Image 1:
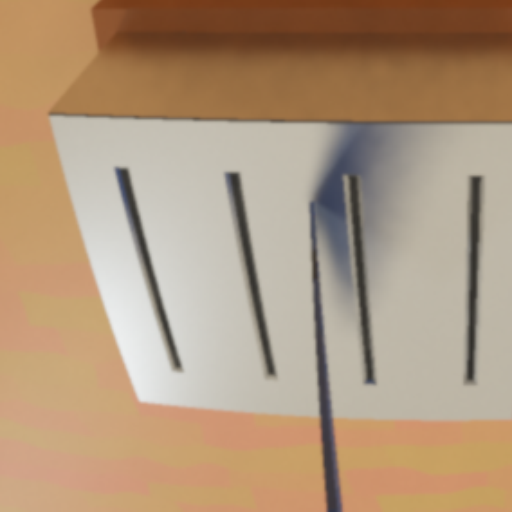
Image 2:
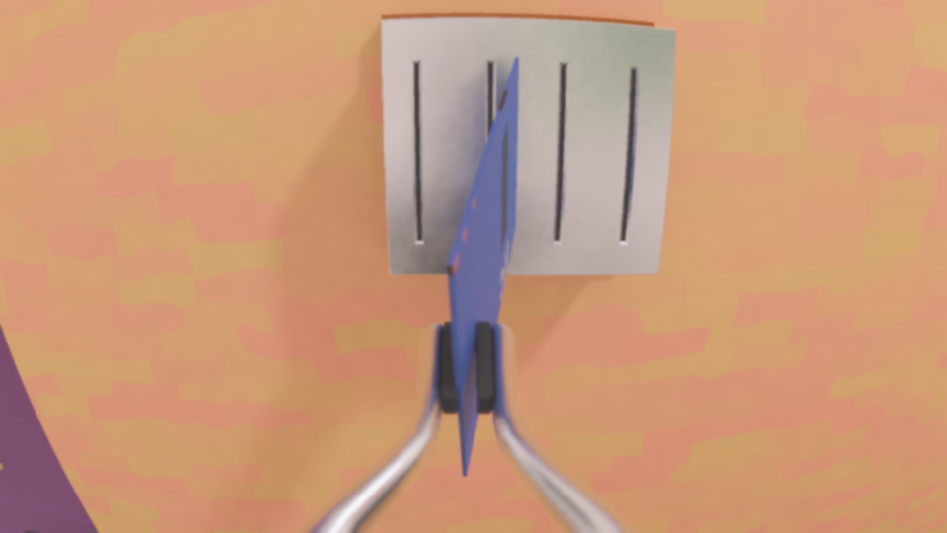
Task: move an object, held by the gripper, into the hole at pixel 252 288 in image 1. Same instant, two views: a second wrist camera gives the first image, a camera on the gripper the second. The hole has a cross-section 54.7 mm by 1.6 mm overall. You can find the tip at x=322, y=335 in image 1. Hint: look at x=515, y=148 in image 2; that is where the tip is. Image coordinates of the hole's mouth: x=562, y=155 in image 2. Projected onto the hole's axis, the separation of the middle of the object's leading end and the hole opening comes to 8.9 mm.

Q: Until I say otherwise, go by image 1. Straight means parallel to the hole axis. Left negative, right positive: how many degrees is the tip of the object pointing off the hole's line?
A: -5°
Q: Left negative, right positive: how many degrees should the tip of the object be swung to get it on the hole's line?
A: 5°
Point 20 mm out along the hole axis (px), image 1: x=231, y=361
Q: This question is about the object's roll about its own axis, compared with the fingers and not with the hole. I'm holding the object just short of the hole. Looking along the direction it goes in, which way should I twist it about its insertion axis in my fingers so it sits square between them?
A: Clockwise
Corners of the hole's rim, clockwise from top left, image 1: x=228, y=178, x=237, y=178, x=274, y=376, x=267, y=375
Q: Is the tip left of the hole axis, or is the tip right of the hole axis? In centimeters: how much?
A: Right, 1.52 cm
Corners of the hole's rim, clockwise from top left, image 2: x=561, y=67, x=567, y=67, x=560, y=239, x=555, y=239
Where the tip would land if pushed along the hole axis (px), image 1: x=328, y=303
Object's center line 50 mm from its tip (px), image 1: x=336, y=496
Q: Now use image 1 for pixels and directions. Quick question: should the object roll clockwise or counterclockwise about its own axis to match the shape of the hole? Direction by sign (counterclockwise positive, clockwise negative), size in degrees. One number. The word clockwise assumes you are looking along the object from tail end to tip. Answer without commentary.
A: 0
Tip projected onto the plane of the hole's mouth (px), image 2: x=513, y=144
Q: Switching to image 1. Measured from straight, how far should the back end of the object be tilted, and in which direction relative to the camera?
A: 21°, away from the camera
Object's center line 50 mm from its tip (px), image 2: x=491, y=257
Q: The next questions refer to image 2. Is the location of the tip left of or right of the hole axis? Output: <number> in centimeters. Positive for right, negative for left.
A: -1.49
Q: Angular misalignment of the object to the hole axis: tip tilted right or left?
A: Right
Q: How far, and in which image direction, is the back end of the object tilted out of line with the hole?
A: 10° to the left
